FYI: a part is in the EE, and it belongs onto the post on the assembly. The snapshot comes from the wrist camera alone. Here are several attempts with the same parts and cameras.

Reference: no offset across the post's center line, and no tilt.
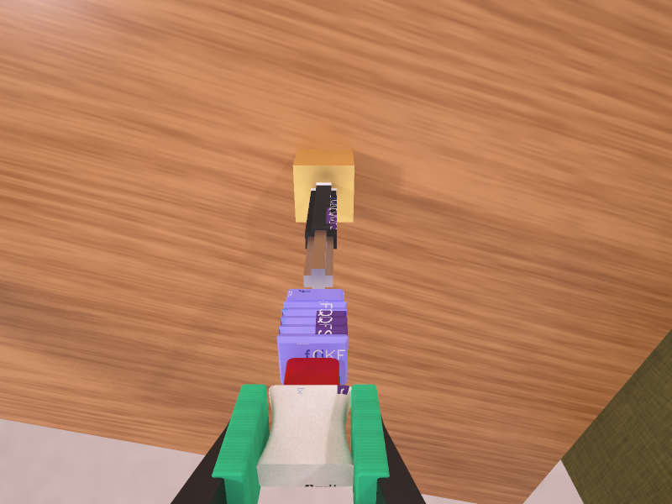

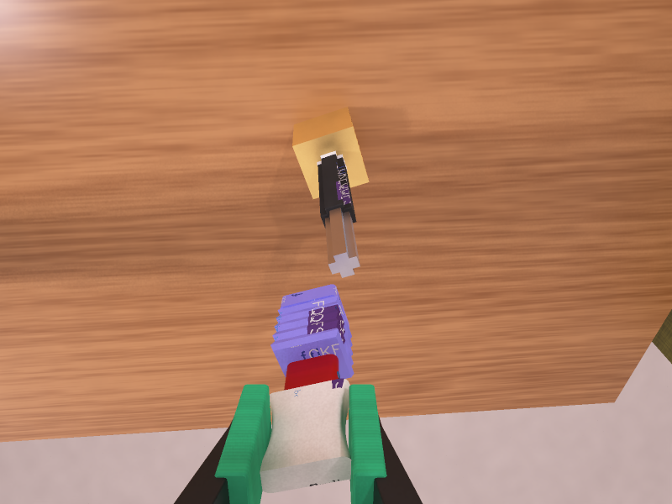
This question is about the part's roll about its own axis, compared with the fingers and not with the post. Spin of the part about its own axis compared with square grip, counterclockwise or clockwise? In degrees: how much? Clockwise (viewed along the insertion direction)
16° counterclockwise
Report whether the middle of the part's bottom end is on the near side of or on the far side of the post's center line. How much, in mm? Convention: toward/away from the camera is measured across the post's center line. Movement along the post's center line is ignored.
2.8 mm to the far side
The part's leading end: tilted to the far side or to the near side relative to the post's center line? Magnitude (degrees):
7° to the far side

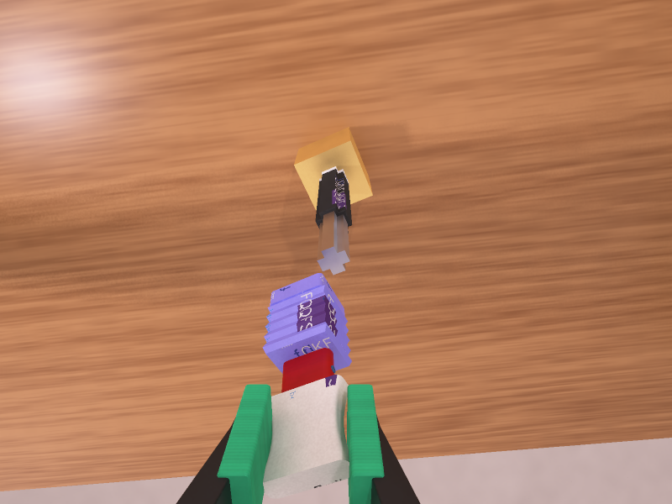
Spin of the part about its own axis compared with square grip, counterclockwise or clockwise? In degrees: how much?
25° counterclockwise
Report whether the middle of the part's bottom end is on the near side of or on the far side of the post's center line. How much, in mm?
5.1 mm to the far side
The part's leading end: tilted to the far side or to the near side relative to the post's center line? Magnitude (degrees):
6° to the near side

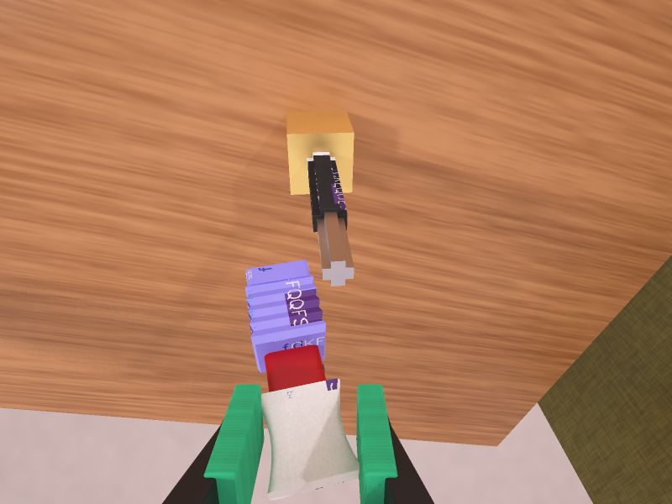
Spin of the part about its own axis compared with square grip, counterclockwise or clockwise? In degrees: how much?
2° clockwise
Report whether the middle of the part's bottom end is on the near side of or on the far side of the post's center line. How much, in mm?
9.8 mm to the near side
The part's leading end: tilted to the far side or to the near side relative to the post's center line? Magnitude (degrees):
12° to the near side

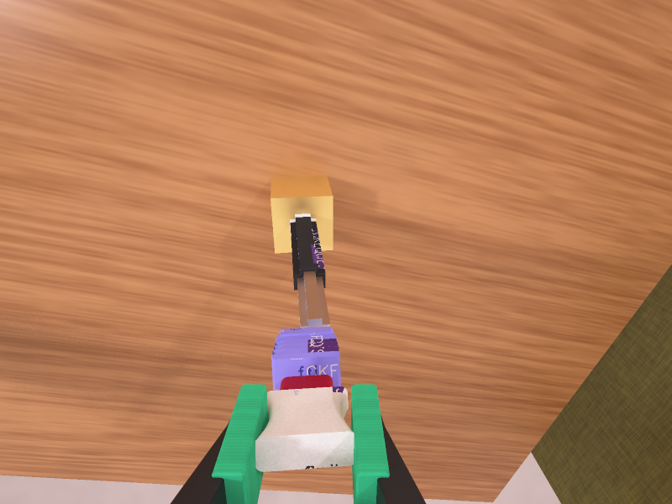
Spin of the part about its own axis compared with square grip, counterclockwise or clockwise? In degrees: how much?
2° counterclockwise
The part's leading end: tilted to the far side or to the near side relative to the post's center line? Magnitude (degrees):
23° to the far side
